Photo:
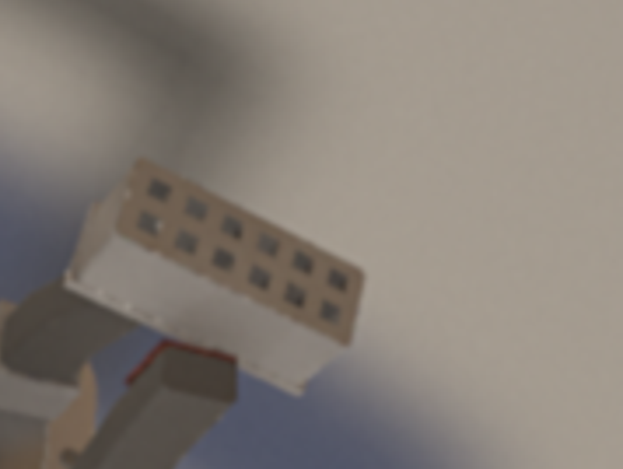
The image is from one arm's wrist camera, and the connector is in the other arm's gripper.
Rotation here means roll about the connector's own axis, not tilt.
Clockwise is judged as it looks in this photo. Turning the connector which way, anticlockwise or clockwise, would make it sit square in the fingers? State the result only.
anticlockwise
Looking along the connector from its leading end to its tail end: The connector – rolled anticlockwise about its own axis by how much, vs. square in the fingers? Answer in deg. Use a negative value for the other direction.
-11.7
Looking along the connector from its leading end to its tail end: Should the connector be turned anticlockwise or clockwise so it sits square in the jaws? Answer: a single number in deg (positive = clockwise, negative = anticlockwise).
-11.7
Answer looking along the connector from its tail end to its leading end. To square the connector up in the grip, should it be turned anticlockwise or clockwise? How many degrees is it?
clockwise, 11.7 deg
